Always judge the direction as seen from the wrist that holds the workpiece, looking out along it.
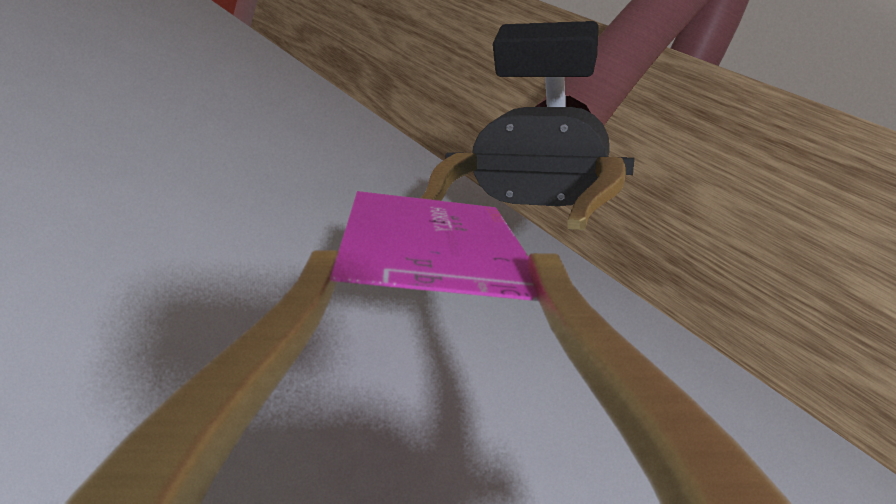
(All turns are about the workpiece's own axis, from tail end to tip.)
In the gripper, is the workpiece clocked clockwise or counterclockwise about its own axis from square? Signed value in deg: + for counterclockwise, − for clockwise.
-7
